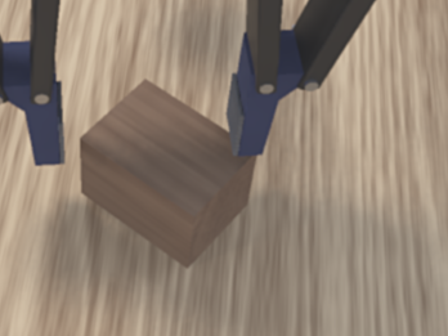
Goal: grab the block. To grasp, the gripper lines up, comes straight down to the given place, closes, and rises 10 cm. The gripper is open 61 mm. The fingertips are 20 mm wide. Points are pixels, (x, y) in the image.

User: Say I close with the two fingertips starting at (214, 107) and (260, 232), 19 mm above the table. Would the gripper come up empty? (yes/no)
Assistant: yes
